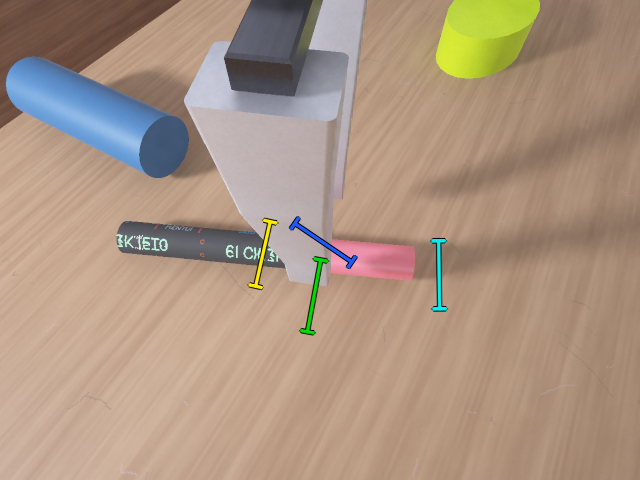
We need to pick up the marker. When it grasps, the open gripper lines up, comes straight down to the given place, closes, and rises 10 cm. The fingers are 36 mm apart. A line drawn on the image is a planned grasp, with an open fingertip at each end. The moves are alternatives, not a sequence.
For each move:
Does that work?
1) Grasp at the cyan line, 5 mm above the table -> No.
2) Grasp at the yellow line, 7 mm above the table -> Yes.
